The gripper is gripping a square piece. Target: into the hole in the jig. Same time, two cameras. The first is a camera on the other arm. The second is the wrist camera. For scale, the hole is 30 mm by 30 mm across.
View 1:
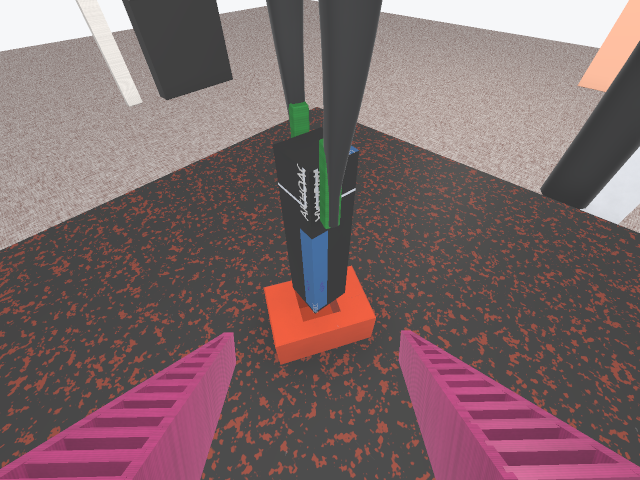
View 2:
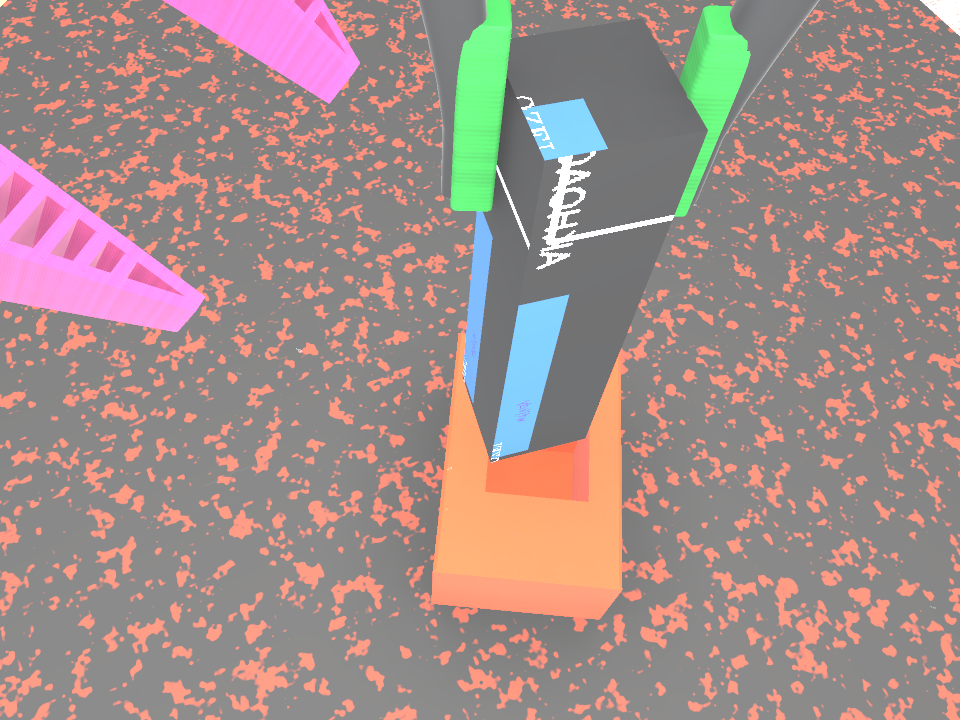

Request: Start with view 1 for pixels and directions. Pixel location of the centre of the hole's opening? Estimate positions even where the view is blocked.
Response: (316, 299)
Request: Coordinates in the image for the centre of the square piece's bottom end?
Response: (318, 290)
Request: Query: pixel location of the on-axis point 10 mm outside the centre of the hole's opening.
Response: (316, 293)
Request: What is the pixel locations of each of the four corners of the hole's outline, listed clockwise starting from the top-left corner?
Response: (294, 289), (329, 280), (340, 311), (303, 321)
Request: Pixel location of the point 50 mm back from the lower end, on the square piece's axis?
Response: (317, 243)
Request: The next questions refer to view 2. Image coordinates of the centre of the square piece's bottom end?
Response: (522, 407)
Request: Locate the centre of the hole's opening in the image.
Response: (539, 449)
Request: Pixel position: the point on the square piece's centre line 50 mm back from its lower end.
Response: (546, 303)
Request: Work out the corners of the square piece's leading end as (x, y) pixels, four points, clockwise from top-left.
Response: (462, 376), (552, 355), (585, 438), (490, 462)
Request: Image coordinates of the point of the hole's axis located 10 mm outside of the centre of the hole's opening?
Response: (543, 435)
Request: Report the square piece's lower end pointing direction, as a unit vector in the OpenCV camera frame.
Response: [-0.06, 0.50, 0.86]
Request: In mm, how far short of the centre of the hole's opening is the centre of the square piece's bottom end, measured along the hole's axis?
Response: 25.5 mm
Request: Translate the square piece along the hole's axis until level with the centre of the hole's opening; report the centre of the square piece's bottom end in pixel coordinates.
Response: (513, 446)
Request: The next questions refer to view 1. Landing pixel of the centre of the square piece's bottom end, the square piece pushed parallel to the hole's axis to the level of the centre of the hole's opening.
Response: (319, 308)
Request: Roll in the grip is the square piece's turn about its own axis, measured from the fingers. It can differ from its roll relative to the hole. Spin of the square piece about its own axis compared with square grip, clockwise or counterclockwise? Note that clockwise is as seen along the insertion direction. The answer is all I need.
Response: Counterclockwise
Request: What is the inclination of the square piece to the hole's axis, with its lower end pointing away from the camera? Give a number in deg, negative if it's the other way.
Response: 0
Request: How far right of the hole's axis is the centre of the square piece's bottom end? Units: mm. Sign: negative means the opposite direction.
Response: 1.7
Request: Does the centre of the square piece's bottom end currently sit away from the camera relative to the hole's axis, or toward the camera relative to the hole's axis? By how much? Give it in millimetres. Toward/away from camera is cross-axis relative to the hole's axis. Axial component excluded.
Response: Toward, 7.4 mm
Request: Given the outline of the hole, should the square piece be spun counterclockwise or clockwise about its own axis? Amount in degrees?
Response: Clockwise, 21°
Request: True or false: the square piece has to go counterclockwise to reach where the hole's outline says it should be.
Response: False.
